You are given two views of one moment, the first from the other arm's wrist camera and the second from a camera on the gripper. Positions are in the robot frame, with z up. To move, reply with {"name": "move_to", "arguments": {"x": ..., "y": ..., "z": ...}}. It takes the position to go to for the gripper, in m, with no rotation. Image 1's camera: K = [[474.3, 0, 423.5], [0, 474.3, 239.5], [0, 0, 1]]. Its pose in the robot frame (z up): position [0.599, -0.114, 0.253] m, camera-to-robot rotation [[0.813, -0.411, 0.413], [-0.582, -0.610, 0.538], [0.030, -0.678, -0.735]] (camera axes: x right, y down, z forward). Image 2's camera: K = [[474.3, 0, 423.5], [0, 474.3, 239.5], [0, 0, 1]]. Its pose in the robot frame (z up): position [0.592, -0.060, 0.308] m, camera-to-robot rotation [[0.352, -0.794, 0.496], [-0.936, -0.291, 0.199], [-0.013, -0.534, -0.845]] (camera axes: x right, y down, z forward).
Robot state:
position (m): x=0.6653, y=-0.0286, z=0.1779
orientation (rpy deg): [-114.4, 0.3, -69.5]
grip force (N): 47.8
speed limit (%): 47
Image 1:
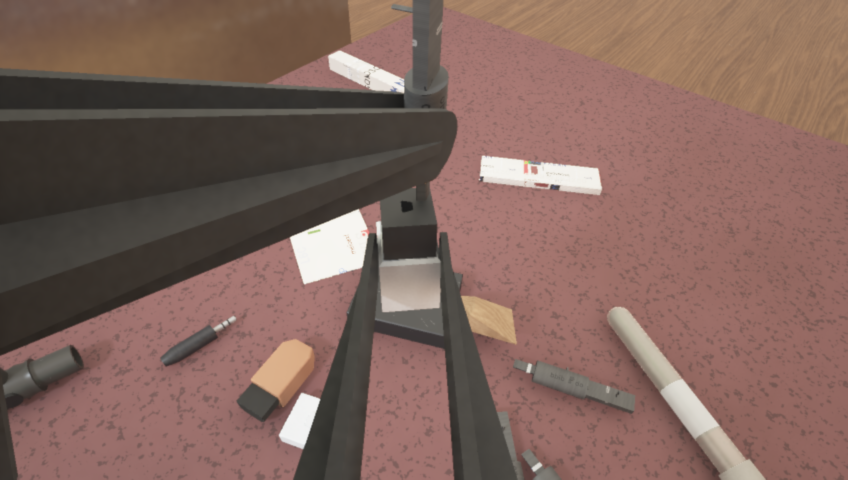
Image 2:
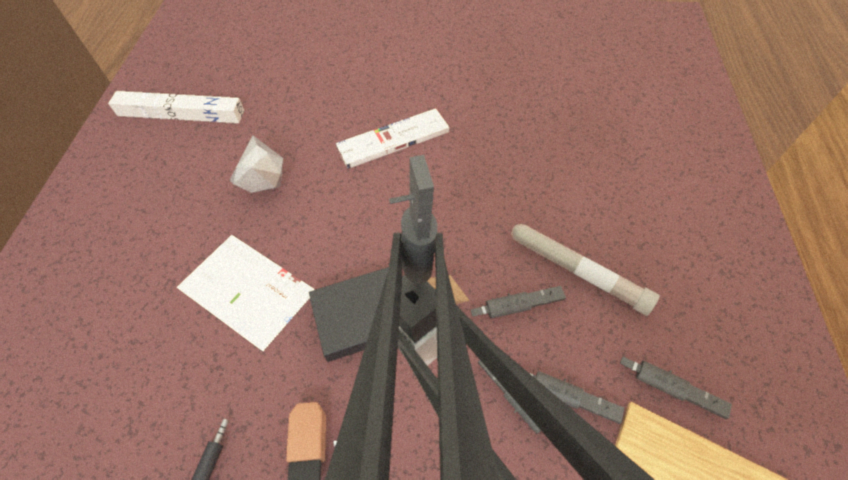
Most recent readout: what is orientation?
[-114.4, 0.3, -69.5]
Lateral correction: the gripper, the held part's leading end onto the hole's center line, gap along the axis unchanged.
{"name": "move_to", "arguments": {"x": 0.6588, "y": -0.0294, "z": 0.1783}}
